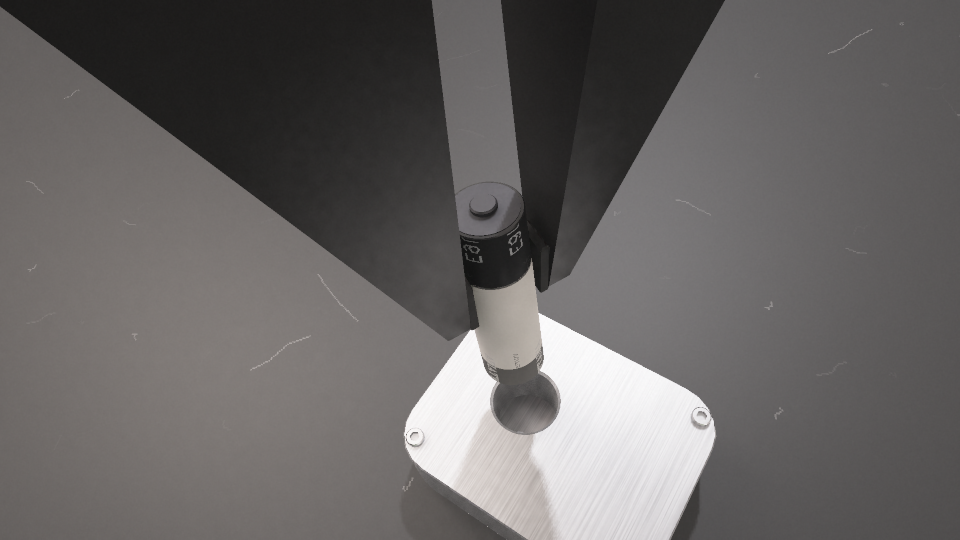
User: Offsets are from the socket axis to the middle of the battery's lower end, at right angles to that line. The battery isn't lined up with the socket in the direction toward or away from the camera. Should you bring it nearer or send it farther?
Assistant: Nearer

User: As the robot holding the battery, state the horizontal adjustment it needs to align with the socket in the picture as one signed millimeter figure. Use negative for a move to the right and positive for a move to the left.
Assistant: -2 mm

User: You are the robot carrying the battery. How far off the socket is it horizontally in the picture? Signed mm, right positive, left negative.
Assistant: -2 mm

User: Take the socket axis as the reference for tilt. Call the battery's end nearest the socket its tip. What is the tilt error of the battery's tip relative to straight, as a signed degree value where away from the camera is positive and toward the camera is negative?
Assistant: -7°

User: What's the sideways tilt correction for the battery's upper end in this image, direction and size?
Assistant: Right, 2°

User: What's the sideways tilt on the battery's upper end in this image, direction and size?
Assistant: Left, 2°

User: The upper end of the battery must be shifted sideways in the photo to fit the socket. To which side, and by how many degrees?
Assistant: Right, 2°
